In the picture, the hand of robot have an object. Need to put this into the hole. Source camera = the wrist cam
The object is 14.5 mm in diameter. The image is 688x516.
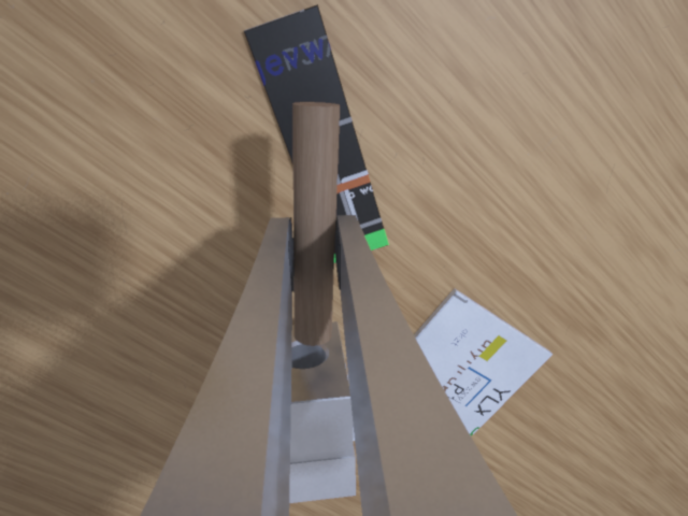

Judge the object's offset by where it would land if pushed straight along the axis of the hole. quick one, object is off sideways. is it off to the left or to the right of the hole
to the right
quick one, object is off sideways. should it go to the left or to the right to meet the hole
to the left
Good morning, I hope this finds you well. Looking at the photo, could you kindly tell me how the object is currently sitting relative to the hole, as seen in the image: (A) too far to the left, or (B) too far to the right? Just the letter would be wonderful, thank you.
B
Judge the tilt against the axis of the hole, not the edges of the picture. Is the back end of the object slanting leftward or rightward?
It slants rightward.
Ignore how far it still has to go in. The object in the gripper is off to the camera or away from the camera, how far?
To the camera, 4.0 mm.
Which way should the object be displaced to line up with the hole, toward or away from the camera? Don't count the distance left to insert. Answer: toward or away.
away
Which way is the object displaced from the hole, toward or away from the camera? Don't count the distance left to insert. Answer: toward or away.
toward
